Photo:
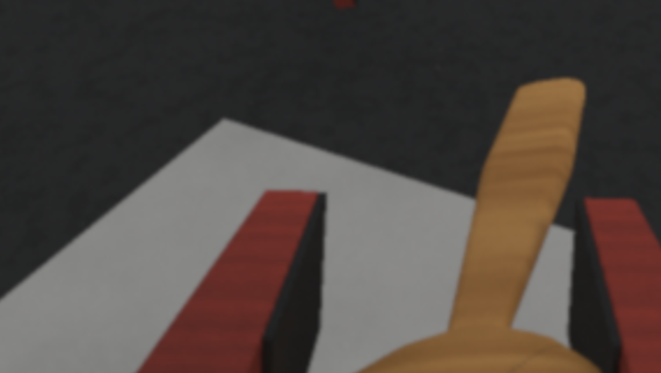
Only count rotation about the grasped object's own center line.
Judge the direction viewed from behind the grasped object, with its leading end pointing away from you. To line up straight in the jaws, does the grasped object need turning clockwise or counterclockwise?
Clockwise

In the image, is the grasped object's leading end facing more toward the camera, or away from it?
Away
